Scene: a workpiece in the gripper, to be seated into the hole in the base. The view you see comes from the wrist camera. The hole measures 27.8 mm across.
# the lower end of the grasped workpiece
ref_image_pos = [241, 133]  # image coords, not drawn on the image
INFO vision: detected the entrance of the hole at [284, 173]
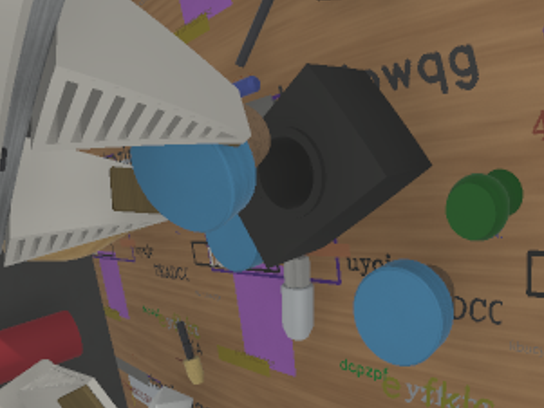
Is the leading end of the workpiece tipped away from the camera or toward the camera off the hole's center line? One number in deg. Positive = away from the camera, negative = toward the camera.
9
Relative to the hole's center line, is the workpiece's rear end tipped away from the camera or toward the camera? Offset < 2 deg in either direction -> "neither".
toward
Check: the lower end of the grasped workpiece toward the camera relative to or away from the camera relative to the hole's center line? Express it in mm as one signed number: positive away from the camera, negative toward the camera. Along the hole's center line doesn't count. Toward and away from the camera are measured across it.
-4.4
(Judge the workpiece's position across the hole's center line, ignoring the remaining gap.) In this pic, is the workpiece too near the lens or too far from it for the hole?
Too near
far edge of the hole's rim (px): [259, 175]
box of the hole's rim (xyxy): [258, 136, 313, 209]
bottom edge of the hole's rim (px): [289, 209]
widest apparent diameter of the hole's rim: 74 px
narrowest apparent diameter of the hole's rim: 54 px
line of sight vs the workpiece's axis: 40 deg
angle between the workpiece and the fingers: 36 deg
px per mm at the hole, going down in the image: 2.7
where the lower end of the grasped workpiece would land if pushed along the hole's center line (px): [286, 129]
